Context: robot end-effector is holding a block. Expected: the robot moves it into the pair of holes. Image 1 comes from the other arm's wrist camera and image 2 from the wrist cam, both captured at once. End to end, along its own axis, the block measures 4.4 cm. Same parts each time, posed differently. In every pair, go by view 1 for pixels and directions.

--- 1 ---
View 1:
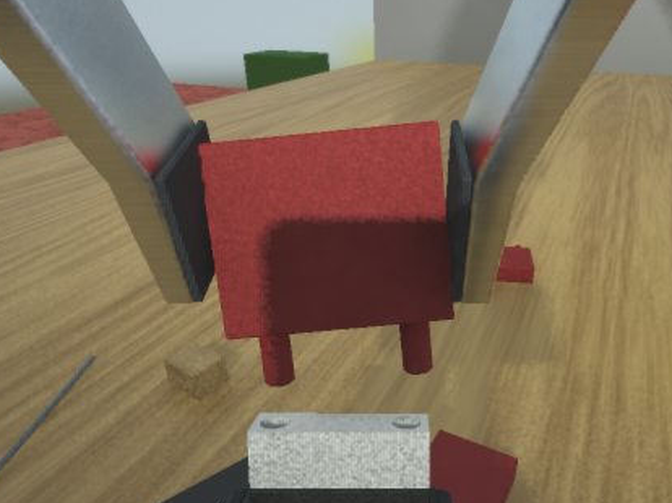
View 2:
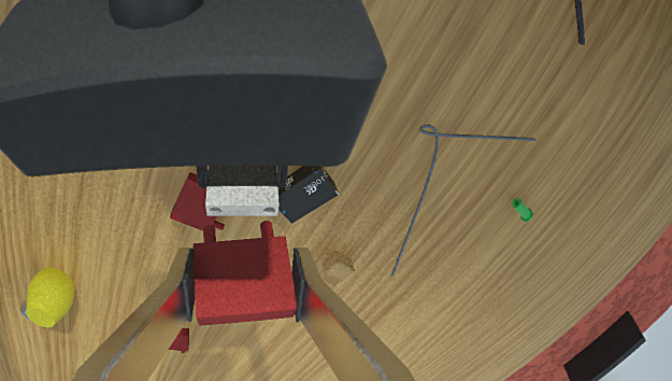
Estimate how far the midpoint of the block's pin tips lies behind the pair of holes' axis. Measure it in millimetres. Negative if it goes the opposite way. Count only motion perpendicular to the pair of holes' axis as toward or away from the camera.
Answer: -3.8
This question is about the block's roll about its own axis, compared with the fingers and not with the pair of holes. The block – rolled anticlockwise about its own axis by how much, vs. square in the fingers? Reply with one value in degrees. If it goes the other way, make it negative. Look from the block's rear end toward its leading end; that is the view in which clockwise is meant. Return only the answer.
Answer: 0
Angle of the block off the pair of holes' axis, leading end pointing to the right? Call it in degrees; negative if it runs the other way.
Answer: 5
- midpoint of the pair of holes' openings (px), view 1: (340, 422)
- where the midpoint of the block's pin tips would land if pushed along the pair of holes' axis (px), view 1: (350, 430)
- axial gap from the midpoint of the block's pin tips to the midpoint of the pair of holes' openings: 10.8 mm

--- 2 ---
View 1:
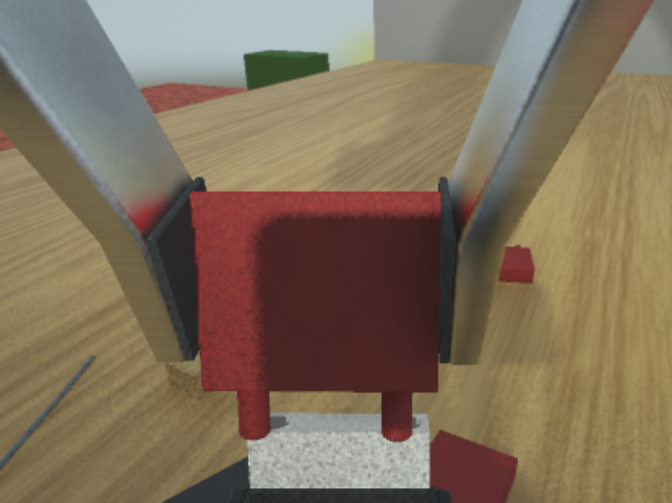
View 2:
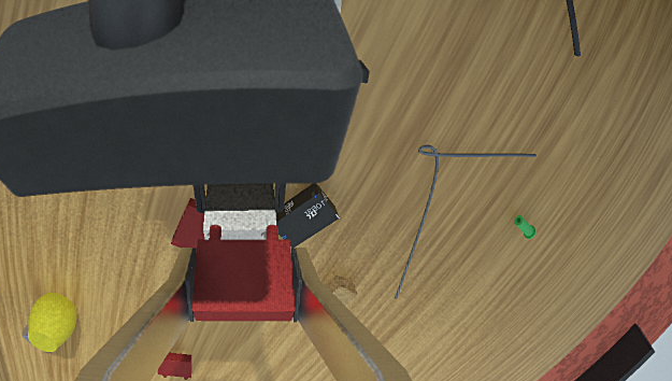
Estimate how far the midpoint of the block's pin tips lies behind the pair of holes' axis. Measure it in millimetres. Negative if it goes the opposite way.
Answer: -7.4
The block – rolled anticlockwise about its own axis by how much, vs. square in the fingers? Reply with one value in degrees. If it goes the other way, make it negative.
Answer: 0
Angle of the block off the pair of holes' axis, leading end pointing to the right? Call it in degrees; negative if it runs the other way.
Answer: 0
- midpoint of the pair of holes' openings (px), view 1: (340, 422)
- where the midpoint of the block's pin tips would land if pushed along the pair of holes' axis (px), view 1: (326, 440)
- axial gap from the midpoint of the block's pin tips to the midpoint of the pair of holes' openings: 1.0 mm

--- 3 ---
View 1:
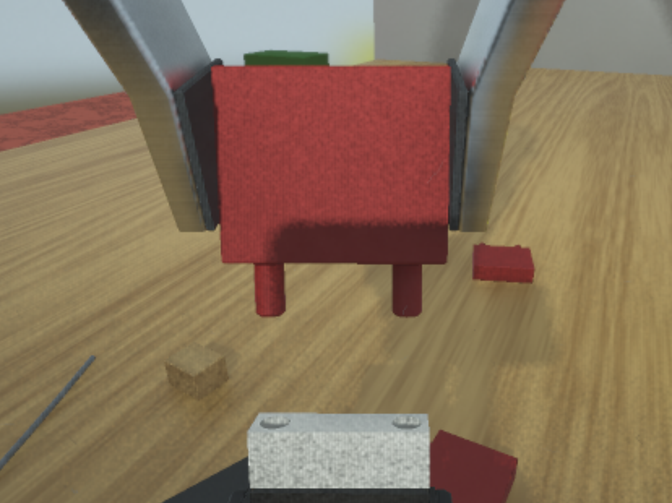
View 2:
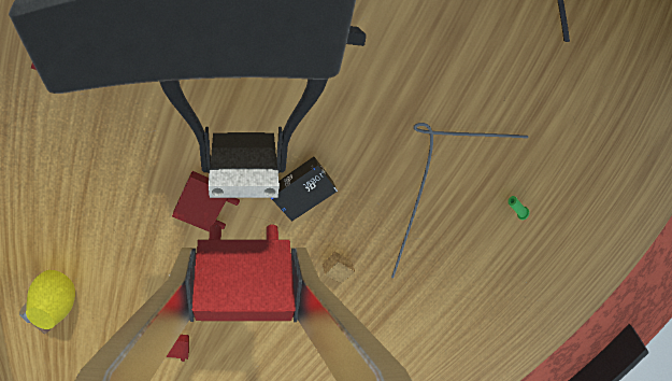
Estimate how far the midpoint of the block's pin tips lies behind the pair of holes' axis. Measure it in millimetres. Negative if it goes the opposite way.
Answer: 0.0
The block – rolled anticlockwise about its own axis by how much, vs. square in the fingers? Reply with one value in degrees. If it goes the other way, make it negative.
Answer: 0
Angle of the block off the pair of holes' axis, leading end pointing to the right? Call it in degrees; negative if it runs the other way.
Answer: 0
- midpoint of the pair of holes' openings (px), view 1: (340, 422)
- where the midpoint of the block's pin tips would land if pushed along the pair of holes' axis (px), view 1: (340, 422)
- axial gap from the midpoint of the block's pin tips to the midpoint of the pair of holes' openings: 21.9 mm

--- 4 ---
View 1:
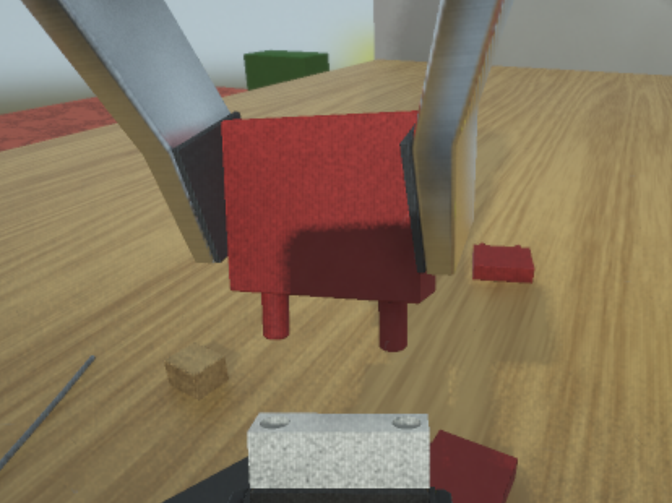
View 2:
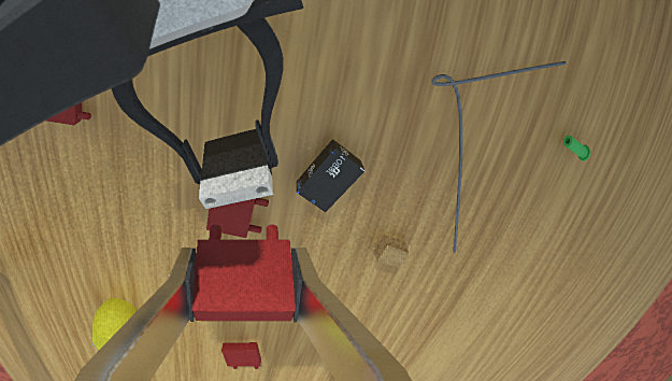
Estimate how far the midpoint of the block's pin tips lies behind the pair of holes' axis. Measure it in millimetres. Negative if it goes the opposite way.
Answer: 6.0
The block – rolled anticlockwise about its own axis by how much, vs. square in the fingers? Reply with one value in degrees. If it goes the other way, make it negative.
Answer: 0
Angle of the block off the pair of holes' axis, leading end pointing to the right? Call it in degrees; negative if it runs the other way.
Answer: 0
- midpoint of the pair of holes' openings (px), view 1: (340, 422)
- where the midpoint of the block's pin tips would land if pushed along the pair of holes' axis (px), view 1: (334, 410)
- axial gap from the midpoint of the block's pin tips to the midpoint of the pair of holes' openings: 14.6 mm
